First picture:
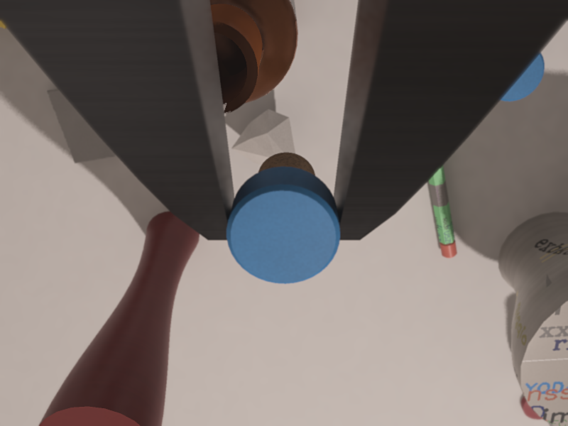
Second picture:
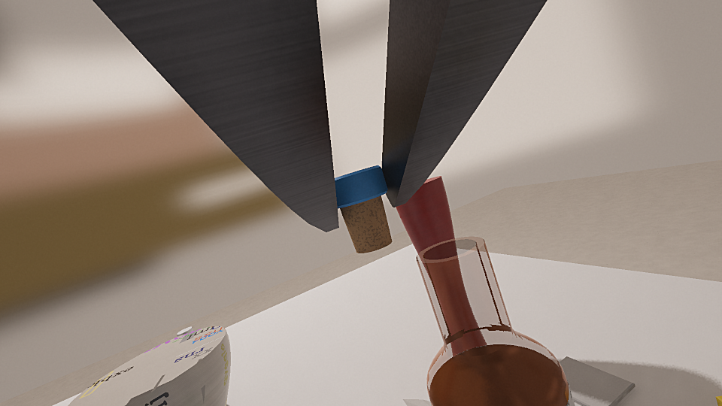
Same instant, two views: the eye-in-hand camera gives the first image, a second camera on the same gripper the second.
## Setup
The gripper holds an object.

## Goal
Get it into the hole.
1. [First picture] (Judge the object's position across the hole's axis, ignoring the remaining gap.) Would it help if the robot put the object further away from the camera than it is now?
No
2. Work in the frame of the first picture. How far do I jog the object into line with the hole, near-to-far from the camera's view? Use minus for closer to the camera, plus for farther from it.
-24.4 mm
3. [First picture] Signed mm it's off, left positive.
-24.4 mm
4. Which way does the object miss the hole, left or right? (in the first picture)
right
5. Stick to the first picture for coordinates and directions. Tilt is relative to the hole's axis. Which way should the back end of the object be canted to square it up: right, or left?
It should be canted right.
